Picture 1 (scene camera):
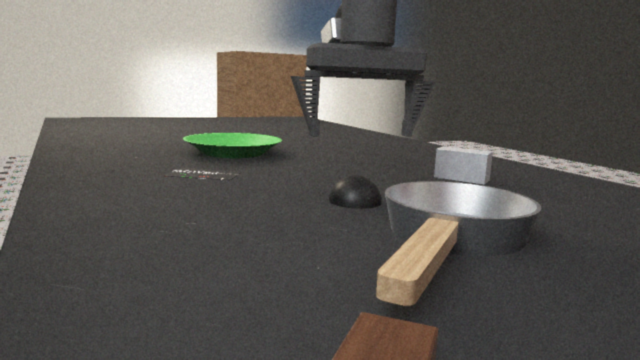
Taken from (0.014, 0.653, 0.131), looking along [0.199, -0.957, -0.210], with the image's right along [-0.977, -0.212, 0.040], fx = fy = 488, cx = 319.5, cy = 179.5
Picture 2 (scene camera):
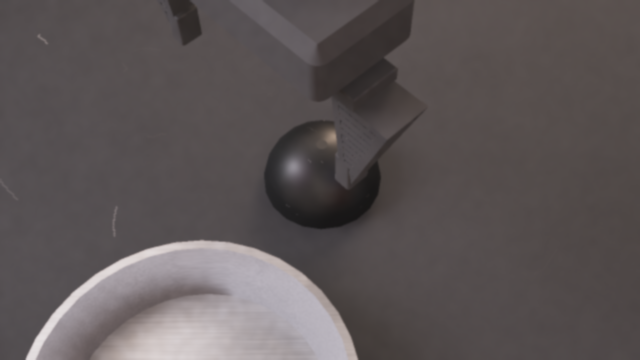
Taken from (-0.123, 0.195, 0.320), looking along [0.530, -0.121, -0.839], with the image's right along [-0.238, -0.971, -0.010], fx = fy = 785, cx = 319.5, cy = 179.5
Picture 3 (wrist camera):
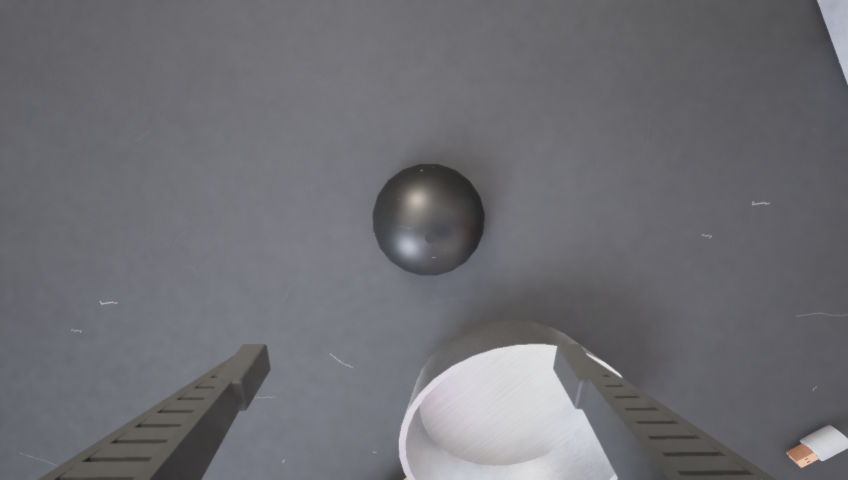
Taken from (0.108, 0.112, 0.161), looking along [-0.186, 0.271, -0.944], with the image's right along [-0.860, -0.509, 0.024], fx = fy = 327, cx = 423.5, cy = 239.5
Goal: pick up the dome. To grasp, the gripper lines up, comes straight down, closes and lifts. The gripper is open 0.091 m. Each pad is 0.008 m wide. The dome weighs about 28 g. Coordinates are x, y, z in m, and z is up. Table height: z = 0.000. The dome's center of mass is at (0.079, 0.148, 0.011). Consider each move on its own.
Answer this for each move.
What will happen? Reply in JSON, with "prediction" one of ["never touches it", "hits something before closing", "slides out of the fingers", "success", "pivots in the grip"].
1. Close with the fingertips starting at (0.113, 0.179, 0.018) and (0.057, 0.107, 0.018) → {"prediction": "slides out of the fingers"}
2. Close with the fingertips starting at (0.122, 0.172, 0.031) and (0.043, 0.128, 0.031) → {"prediction": "never touches it"}
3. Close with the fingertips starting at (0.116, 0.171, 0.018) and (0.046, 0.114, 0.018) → {"prediction": "slides out of the fingers"}
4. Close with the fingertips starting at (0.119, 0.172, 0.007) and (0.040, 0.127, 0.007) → {"prediction": "success"}
